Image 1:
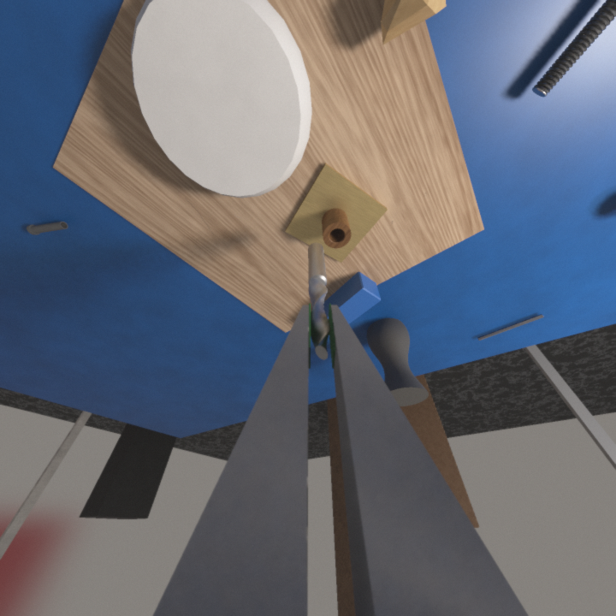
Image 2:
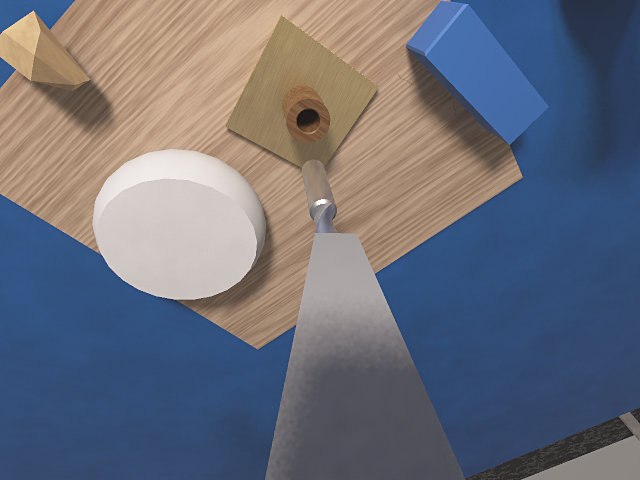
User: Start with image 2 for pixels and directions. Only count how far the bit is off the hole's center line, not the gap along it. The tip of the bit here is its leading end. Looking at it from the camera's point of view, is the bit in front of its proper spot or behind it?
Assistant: behind
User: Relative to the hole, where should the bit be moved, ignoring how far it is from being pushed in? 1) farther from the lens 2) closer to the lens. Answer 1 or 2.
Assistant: 2
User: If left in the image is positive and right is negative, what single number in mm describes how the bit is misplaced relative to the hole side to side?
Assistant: +6.7 mm
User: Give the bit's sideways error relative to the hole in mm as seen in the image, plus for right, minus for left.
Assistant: -6.7 mm
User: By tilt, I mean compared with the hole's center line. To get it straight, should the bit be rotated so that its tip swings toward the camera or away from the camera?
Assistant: Toward the camera
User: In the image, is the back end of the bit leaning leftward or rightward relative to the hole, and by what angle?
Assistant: Leftward, 2°
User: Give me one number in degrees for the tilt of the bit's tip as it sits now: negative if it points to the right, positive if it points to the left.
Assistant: -2°
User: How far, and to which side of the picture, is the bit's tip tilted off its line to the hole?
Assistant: 2° to the right
